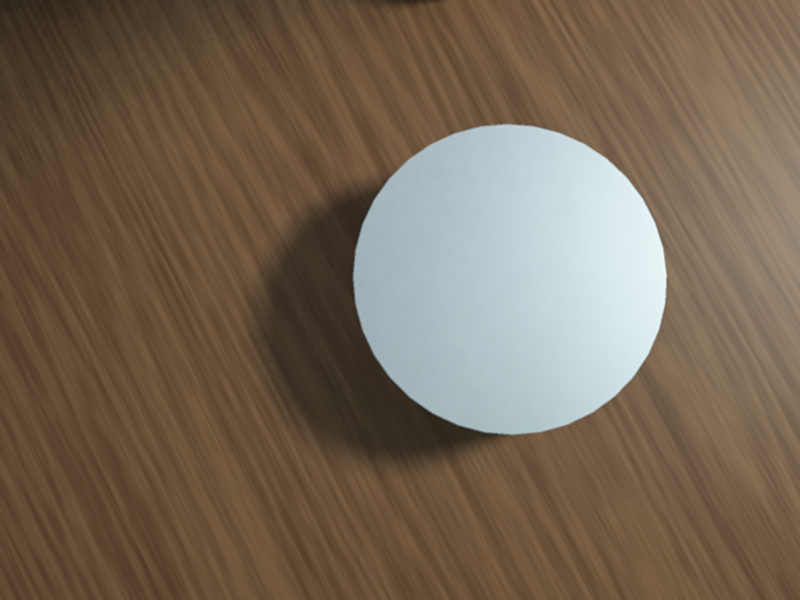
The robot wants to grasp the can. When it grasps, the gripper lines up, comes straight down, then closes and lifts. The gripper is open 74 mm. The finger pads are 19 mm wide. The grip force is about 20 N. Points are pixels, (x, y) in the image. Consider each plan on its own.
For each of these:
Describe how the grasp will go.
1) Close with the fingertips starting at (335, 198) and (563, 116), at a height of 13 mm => It slips out as the fingers close.
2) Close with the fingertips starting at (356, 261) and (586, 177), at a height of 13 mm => A finger hits the can on the way in.
